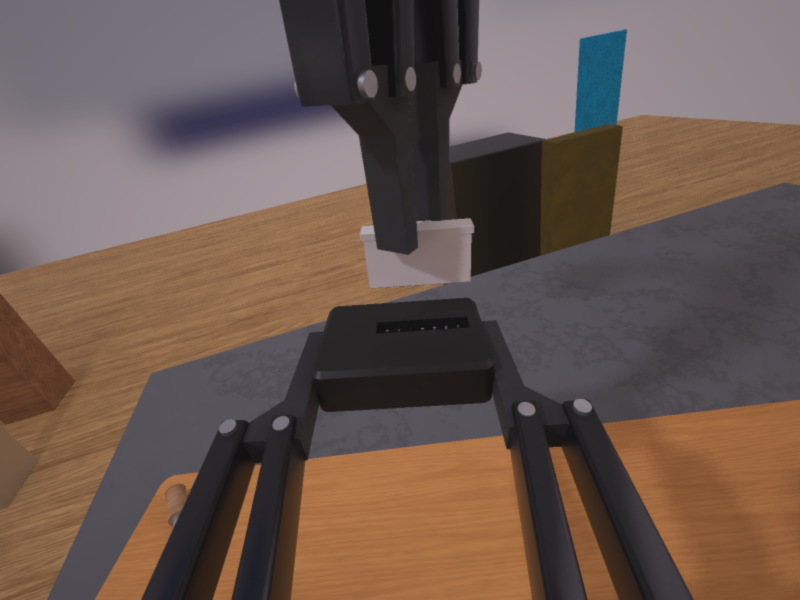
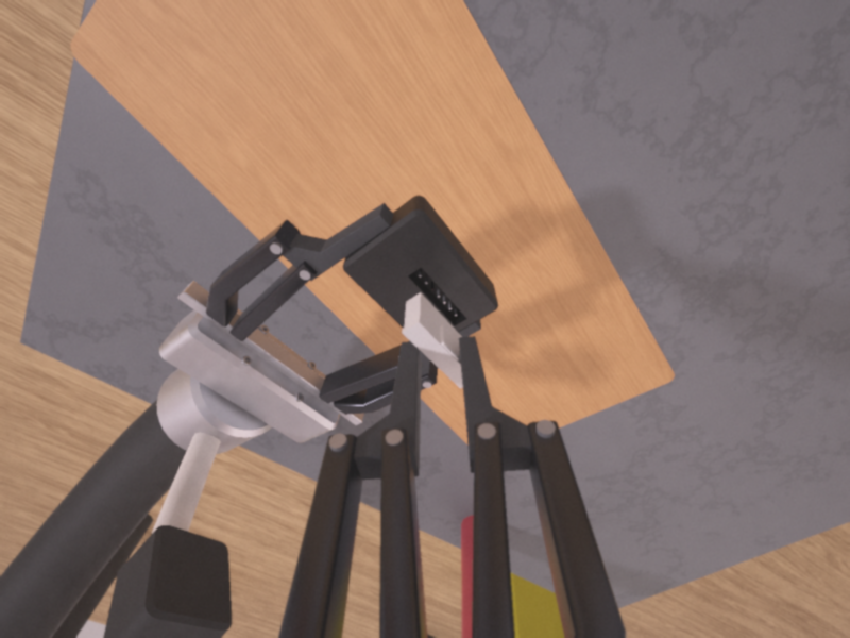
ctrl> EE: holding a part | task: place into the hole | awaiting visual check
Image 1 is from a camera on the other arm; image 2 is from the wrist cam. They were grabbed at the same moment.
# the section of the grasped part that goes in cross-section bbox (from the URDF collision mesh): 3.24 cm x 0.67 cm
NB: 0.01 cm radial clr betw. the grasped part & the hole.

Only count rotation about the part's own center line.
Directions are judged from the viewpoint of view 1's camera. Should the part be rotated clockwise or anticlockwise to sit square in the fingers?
clockwise
